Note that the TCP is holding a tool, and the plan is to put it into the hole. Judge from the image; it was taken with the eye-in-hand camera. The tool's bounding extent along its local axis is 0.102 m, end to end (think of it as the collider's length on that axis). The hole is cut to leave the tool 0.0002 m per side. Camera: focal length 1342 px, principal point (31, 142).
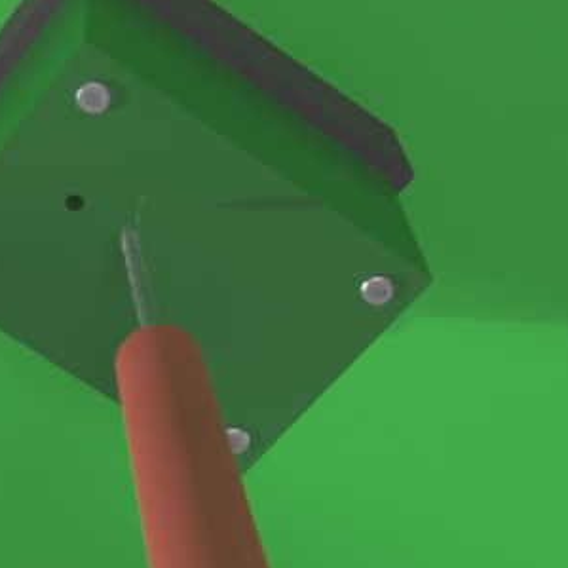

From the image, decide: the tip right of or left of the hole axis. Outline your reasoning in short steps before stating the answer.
Tip at (126, 226), hole at (74, 203)
Gap along the axis ≈ 6.5 mm
Pushed straight in, it lands at (126, 204)
Its miss has a component of 51.2 px right
Scale that way ≈ 7.37 px/mm
Offset = 51.2 / 7.37 = 6.9 mm
So: right
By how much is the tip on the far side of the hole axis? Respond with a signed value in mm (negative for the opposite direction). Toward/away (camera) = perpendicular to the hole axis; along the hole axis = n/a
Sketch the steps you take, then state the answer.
Tip at (126, 226), hole at (74, 203)
Gap along the axis ≈ 6.5 mm
Pushed straight in, it lands at (126, 204)
Its miss has a component of 0.6 px away from the camera
Scale that way ≈ 6.59 px/mm
Offset = 0.6 / 6.59 = 0.1 mm
So: 0.1
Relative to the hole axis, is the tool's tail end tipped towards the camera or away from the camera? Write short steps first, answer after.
If it were straight, the tool would be seen about 28° from end-on
It's seen about 21° from end-on
Its tail end leans 28 - 21 = 7° towards the camera, so its tip points away from the camera
So: towards
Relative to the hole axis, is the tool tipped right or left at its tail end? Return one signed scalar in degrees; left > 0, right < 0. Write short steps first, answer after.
Tip at (126, 226)
50 mm back along its center line: (170, 408)
If it were straight, that would be at (131, 465)
The difference has a component of 37.3 px right
At about 10.41 px/mm, that's 37.3 / 10.41 = 3.6 mm
Its tail end leans asin(3.6 / 50) = 4° that way, so its tip points left
So: -4
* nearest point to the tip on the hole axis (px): (73, 225)
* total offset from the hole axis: 6.9 mm
